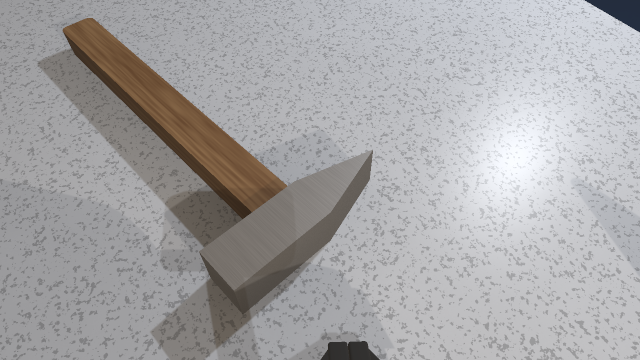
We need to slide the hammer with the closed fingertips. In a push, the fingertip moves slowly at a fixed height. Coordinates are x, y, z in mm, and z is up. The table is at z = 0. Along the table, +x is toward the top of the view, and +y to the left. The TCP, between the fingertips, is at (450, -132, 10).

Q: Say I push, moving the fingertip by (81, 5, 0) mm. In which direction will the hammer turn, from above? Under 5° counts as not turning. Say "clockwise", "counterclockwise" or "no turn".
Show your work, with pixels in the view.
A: The push goes from (347, 359) to (331, 199).
In the view, it goes mostly up.
The center of mass is at (268, 211).
The push's line passes right of the center of mass.
Pushing up, right of the center of mass, turns it counterclockwise.
Answer: counterclockwise
